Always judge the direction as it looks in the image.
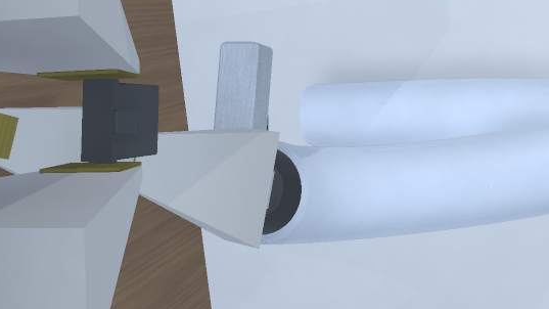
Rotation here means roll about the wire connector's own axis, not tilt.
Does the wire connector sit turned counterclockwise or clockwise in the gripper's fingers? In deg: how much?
clockwise, 4 degrees

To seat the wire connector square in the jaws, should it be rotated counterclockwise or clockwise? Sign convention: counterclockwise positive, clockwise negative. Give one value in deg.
+4
